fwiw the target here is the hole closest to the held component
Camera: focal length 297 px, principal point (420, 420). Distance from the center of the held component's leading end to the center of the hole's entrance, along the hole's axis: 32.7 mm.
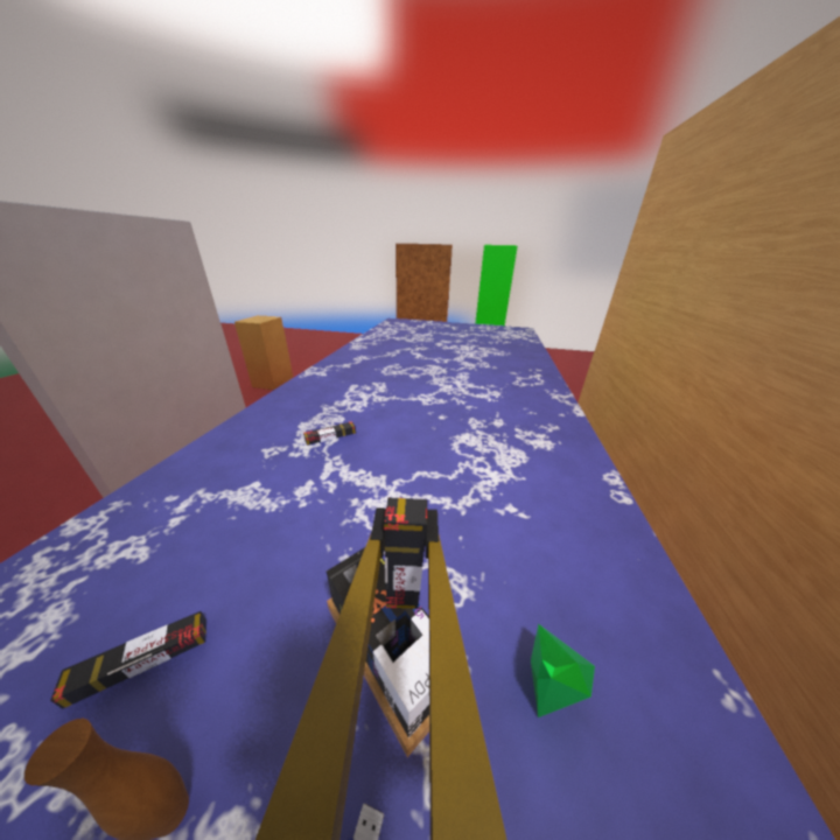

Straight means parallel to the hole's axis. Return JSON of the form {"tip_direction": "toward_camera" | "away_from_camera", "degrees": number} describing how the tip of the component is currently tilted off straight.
{"tip_direction": "away_from_camera", "degrees": 5}
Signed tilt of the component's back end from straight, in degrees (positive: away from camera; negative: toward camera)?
-5°
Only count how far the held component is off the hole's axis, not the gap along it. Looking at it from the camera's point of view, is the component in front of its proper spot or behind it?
behind
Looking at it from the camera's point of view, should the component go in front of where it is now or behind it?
front
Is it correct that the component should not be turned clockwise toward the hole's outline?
Yes
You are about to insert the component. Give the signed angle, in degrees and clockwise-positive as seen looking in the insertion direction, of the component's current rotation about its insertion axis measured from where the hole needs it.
+41°
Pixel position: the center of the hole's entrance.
(399, 635)
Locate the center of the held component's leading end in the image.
(402, 596)
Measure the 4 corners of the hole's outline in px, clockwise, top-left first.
(375, 635), (405, 610), (423, 635), (393, 663)
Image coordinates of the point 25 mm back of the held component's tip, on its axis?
(403, 574)
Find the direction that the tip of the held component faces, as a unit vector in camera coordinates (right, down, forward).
[-0.05, 0.82, 0.57]
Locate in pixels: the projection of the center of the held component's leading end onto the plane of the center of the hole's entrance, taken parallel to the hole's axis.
(403, 625)
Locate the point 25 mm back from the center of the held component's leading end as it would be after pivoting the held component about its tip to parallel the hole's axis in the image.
(402, 570)
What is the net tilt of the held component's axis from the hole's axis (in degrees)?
5
